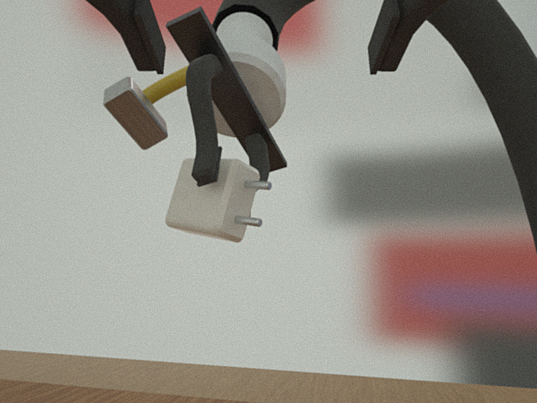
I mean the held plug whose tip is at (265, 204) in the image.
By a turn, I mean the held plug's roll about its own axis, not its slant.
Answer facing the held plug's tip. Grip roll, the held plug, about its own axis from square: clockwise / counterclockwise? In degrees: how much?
Counterclockwise, 22 degrees
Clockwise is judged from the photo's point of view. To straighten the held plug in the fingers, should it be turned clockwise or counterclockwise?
Clockwise
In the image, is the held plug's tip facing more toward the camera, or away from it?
Toward
